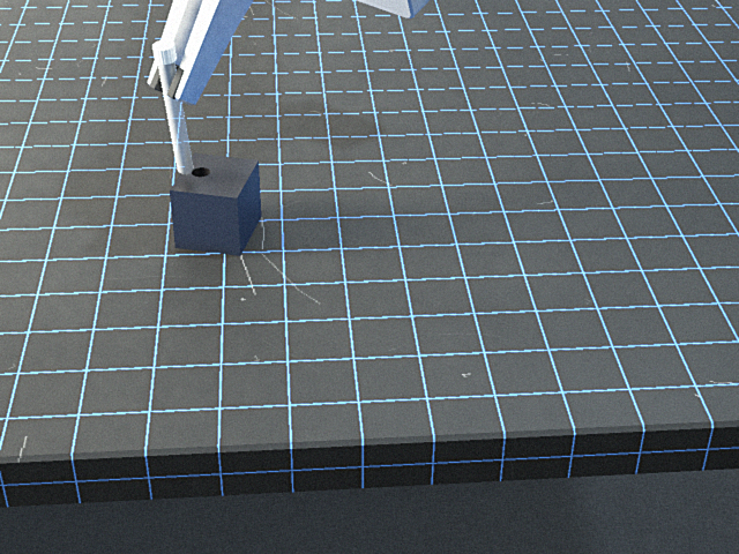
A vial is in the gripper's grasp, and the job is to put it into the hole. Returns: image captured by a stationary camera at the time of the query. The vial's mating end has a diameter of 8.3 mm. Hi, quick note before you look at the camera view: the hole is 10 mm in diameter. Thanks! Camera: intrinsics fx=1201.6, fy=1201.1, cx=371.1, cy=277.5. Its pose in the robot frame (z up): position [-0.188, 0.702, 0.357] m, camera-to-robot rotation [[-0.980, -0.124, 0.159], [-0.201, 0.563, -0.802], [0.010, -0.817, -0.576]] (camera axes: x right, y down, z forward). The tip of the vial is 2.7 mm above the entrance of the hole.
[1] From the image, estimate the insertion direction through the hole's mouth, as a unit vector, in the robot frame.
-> [0.00, 0.00, -1.00]
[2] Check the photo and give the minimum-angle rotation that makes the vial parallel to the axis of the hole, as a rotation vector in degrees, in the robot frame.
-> [4, -3, 0]
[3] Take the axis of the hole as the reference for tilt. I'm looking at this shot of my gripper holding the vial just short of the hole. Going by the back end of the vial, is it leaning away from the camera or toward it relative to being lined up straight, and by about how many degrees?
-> Toward the camera, 3°
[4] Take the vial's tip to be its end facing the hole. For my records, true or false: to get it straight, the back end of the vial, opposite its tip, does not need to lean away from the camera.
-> False
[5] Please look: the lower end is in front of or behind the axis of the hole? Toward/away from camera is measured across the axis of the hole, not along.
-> in front
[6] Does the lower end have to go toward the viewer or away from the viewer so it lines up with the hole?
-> away
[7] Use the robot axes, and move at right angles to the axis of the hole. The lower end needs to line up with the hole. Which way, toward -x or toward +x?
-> -x
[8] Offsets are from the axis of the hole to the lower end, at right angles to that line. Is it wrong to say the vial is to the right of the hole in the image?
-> Yes
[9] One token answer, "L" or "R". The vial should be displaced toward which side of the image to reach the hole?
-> R
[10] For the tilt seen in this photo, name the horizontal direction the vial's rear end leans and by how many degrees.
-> Left, 4°
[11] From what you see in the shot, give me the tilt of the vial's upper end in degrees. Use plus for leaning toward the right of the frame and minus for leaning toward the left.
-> -4°
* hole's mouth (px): (201, 172)
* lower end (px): (186, 173)
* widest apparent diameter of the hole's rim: 19 px
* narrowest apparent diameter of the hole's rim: 9 px
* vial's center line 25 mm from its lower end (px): (179, 132)
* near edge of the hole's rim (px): (201, 176)
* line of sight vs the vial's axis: 57°
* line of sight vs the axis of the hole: 60°
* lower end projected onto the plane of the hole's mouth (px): (186, 177)
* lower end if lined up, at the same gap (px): (200, 167)
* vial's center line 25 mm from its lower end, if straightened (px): (182, 130)
